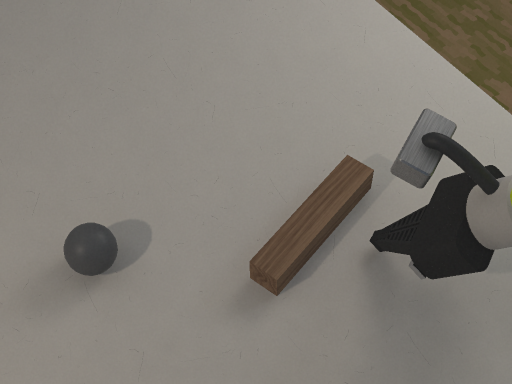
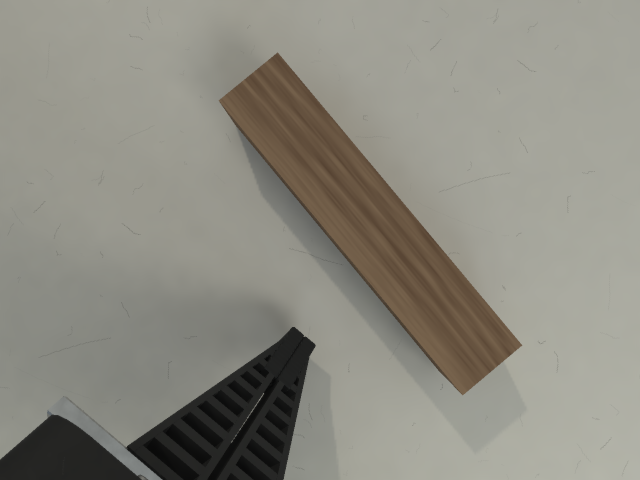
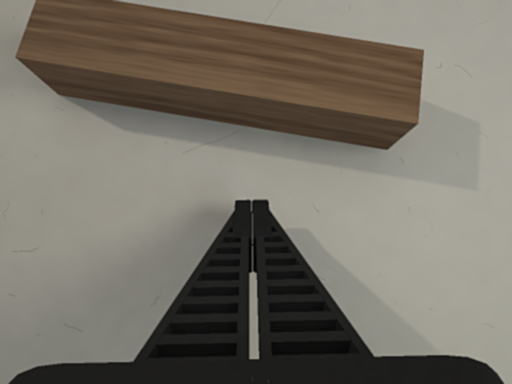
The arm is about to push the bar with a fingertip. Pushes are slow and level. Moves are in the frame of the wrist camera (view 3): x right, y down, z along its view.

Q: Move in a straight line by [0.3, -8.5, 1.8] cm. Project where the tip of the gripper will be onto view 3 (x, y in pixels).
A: [257, 39]

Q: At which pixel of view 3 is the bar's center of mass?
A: [224, 74]

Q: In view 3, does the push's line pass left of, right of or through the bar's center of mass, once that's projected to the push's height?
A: Right of it

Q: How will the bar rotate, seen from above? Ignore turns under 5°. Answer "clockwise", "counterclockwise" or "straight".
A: counterclockwise
